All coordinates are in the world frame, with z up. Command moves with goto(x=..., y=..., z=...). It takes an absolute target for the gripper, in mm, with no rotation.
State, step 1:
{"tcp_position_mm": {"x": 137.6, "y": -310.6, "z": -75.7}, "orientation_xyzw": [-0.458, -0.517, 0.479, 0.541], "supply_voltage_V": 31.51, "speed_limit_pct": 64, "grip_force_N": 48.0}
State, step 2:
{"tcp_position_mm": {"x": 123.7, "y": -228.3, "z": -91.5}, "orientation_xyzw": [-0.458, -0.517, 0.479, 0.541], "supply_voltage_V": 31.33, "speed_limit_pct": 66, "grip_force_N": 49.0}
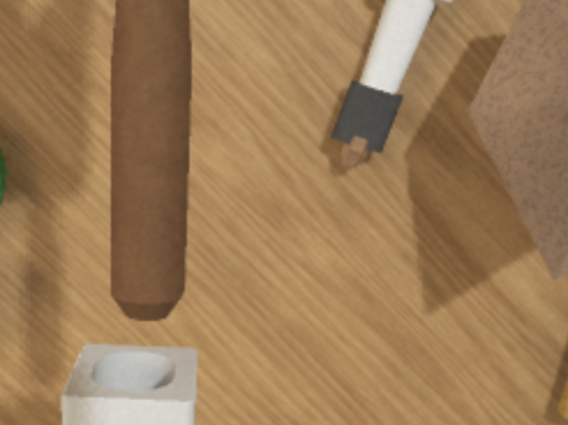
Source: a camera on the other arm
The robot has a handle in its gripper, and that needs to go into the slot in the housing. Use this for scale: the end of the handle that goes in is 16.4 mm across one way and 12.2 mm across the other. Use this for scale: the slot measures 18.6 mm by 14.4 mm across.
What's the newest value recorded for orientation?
[-0.458, -0.517, 0.479, 0.541]
